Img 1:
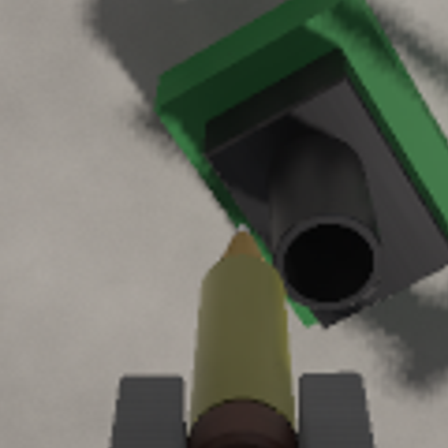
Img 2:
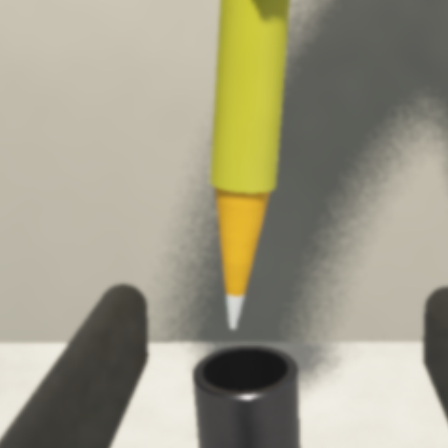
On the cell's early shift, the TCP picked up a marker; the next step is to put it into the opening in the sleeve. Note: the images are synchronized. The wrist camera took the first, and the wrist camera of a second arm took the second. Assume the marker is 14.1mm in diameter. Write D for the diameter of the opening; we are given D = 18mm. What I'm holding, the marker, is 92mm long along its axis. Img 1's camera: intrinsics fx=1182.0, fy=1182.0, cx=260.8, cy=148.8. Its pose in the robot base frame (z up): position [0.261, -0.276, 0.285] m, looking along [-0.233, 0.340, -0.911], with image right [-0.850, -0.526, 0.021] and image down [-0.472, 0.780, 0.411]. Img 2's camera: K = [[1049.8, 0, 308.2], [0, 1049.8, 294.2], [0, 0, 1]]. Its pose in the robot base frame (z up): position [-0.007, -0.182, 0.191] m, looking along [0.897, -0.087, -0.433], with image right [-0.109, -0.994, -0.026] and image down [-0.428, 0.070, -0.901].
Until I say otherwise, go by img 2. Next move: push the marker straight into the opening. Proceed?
No. Tilt the marker's back end 6.9 degrees left and 4.9 degrees closer to the camera, pivoting on its leading end. Shift the marker 2 mm right and 19 mm closer to the camera. Then guide it straight in.
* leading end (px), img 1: (242, 227)
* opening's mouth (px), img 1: (328, 263)
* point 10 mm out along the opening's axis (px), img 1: (332, 290)
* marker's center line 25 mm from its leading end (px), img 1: (242, 275)
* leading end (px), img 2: (232, 327)
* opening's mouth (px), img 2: (245, 369)
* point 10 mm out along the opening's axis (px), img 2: (242, 326)
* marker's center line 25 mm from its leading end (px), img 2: (240, 220)
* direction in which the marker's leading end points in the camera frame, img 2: [-0.09, 0.94, 0.34]
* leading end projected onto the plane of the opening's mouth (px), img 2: (233, 328)
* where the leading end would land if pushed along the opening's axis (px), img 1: (242, 226)
